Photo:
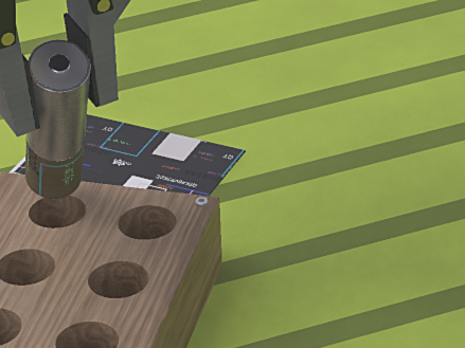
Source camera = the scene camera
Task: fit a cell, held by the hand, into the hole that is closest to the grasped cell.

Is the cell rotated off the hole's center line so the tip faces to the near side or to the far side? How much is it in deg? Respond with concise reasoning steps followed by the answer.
If it were straight, the cell would be seen about 56° from end-on
It's seen about 31° from end-on
Its top leans 56 - 31 = 25° to the near side, so its tip points to the far side
Answer: far side, 25°
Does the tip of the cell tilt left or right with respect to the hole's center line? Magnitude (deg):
left, 5°
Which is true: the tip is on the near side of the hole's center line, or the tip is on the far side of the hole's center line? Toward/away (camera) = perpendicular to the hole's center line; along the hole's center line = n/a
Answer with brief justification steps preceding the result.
Tip at (53, 175), hole at (57, 211)
Gap along the axis ≈ 15.2 mm
Pushed straight in, it lands at (57, 208)
Its miss has a component of 2.4 px to the far side
Scale that way ≈ 1.52 px/mm
Offset = 2.4 / 1.52 = 1.6 mm
Answer: far side
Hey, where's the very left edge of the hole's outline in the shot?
(28, 214)
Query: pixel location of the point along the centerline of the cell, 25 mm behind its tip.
(55, 138)
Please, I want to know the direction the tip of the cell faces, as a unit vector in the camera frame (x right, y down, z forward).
[-0.06, 0.39, 0.92]
